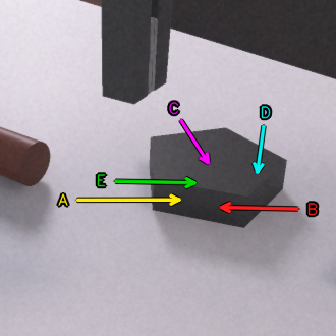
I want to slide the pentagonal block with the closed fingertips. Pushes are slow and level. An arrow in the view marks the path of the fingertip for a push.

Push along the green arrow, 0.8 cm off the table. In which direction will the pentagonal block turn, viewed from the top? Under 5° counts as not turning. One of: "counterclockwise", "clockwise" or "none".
counterclockwise

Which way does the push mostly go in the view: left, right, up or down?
right

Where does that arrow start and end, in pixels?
From (115, 181) to (194, 183)
